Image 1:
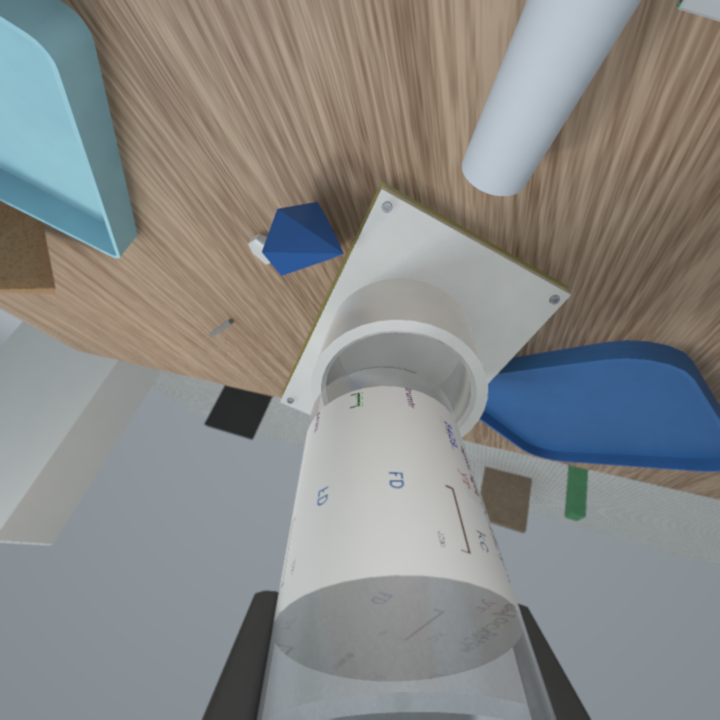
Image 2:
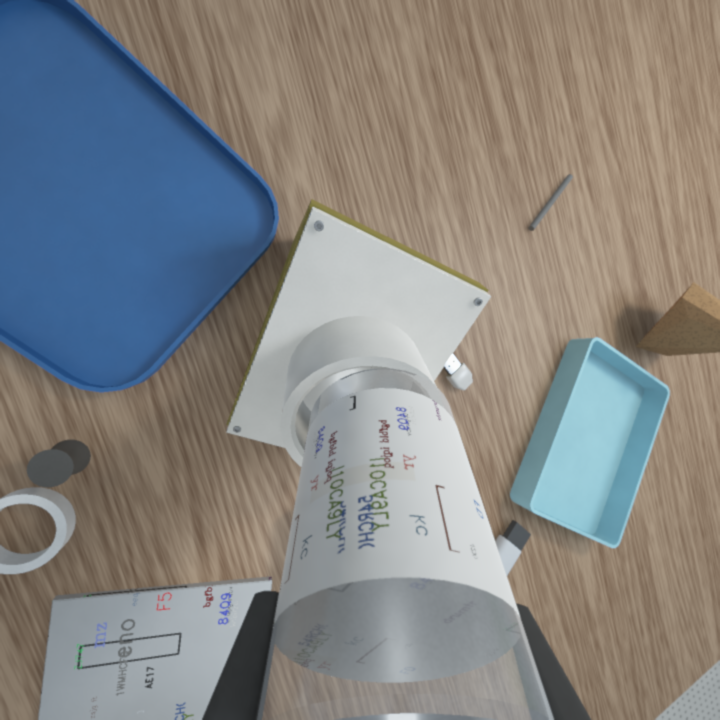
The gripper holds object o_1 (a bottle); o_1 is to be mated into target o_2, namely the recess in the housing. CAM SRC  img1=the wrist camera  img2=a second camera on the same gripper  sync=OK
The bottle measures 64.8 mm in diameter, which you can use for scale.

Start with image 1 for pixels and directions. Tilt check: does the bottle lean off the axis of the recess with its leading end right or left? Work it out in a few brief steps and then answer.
Leading end at (380, 422)
50 mm back along its center line: (388, 523)
If it were straight, that would be at (373, 525)
The difference has a component of 15.1 px right
At about 2.93 px/mm, that's 15.1 / 2.93 = 5.2 mm
Its rear end leans asin(5.2 / 50) = 6° that way, so its leading end points left
=> Left
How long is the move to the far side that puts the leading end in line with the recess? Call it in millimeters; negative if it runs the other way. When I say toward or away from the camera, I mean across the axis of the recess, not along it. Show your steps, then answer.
Image 1: leading end at (380, 422), recess at (396, 397)
Image 2: leading end at (380, 423), recess at (364, 427)
Let g be the gap along the axis, d the offset away from image 1's camera, and s the offset to the right in image 1
s ≈ -6.7 mm
In image 1 it looks 11.6 mm out along the axis: 0.65 g + 0.76 d + 0.02 s = 11.6
In image 2 it looks -0.4 mm out along the axis: 0.67 g - 0.74 d - 0.09 s = -0.4
Solving: g = 8.0 mm, d = 8.6 mm
=> -8.6
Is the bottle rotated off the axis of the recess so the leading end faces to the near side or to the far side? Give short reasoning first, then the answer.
Leading end at (380, 422)
50 mm back along its center line: (388, 523)
If it were straight, that would be at (373, 525)
The difference has a component of 2.9 px to the near side
At about 1.63 px/mm, that's 2.9 / 1.63 = 1.8 mm
Its rear end leans asin(1.8 / 50) = 2° that way, so its leading end points to the far side
=> Far side
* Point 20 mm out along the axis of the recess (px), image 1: (395, 428)
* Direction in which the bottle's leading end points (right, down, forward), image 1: [0.00, -0.54, 0.84]
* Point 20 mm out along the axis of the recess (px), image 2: (369, 457)
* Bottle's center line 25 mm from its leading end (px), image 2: (383, 466)
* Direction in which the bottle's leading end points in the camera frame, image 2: [0.00, -0.54, 0.84]
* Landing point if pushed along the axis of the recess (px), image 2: (378, 412)
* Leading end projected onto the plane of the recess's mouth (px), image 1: (381, 410)
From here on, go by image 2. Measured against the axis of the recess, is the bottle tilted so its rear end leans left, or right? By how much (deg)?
6° left
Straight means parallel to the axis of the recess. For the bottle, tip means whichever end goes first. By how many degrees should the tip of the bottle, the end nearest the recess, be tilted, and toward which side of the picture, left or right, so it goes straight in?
6° to the left
